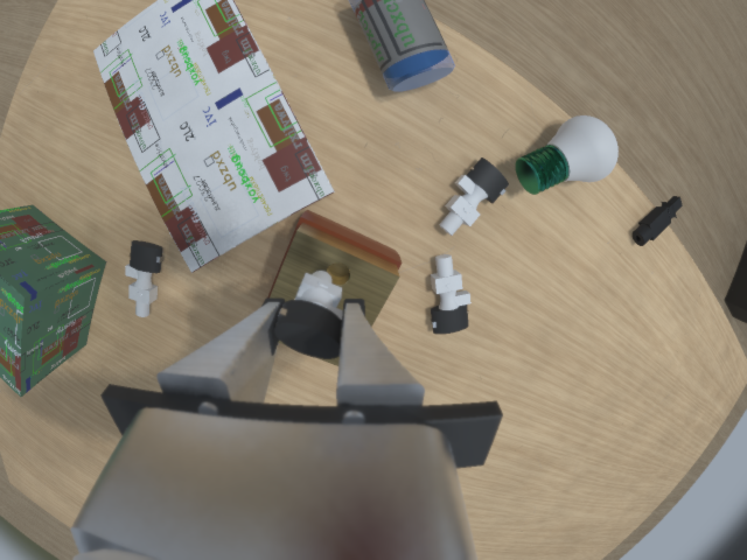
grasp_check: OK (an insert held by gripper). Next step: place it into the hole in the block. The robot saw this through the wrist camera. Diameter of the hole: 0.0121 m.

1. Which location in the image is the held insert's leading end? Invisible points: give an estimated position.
(321, 280)
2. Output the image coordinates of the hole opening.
(338, 274)
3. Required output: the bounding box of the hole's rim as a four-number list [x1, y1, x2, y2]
[326, 263, 350, 285]
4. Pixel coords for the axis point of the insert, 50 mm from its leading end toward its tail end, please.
(308, 339)
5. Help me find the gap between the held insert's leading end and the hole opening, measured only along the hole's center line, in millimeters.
7.9 mm
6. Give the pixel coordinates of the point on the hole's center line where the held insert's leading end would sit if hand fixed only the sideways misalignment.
(337, 280)
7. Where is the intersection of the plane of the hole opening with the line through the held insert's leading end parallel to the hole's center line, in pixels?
(322, 274)
